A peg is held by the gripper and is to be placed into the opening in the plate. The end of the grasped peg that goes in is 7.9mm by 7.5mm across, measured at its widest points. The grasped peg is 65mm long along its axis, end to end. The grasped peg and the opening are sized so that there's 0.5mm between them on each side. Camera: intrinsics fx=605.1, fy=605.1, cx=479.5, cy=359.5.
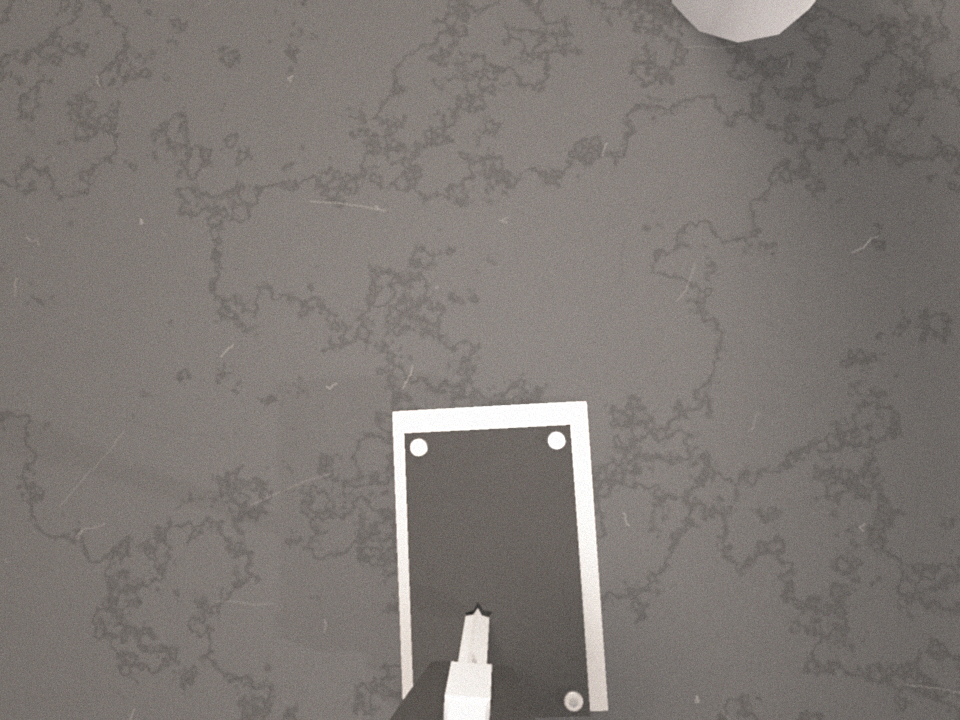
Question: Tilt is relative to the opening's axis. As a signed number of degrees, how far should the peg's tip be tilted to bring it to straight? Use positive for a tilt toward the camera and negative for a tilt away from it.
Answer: -2°
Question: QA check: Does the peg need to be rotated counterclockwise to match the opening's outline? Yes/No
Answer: Yes
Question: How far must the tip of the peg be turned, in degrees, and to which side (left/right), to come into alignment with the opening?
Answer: 2 degrees, right
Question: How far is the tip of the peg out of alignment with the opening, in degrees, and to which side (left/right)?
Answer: 2 degrees, left
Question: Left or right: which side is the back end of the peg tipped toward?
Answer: Right
